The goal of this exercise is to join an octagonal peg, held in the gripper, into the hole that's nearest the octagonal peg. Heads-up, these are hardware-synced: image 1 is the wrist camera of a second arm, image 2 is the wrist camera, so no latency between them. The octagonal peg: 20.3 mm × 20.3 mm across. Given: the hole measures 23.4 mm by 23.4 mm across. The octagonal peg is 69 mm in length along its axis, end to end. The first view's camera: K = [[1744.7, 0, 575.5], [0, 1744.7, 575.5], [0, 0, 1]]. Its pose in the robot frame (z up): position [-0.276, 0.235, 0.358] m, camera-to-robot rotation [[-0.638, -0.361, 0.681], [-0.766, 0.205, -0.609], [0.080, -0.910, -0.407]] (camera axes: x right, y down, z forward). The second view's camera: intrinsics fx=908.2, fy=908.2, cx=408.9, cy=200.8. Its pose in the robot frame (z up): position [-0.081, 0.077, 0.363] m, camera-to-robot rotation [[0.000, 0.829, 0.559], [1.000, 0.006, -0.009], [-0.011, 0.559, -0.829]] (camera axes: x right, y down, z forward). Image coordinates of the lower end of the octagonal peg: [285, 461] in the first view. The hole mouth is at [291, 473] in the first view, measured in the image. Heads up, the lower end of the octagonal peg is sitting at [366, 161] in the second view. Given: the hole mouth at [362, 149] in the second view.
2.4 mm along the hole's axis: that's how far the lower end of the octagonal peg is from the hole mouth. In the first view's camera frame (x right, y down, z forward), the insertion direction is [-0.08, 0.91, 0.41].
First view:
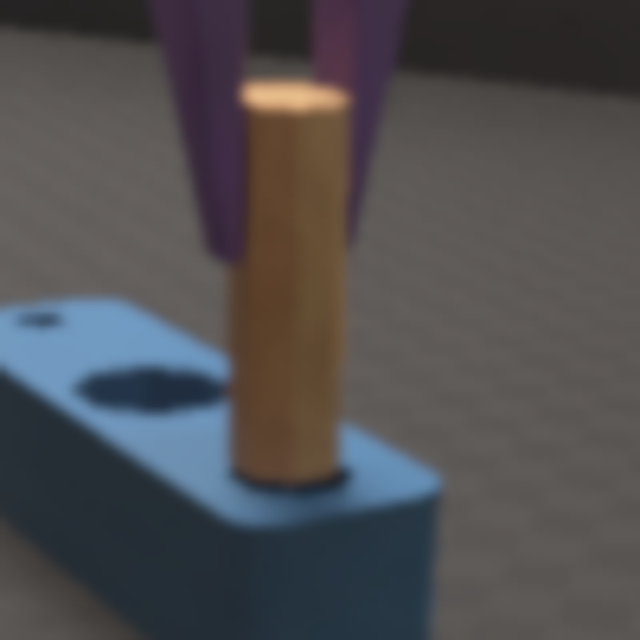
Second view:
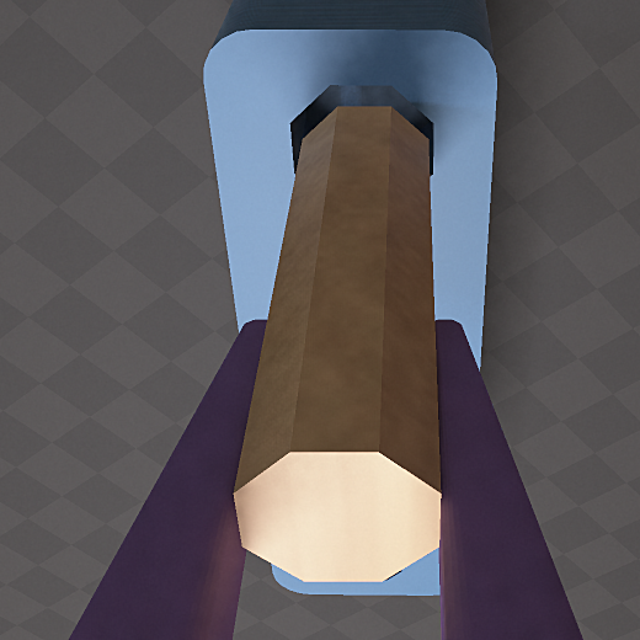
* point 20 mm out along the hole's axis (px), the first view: [292, 375]
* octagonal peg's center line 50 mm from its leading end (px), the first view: [287, 203]
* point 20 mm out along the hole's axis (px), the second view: [355, 218]
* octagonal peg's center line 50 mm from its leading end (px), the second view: [349, 382]
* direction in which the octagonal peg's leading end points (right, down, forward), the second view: [0.00, -0.56, 0.83]
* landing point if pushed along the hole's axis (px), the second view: [366, 154]
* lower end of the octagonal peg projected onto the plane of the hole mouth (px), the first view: [285, 472]
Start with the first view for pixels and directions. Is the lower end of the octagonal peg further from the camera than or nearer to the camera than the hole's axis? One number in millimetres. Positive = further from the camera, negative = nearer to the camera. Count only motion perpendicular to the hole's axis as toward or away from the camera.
0
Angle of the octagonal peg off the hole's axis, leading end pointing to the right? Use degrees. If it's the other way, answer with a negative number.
0
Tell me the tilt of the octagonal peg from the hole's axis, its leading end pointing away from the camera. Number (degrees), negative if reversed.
0
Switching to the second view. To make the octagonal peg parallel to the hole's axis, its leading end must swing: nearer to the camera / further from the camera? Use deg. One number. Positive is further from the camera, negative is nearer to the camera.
0
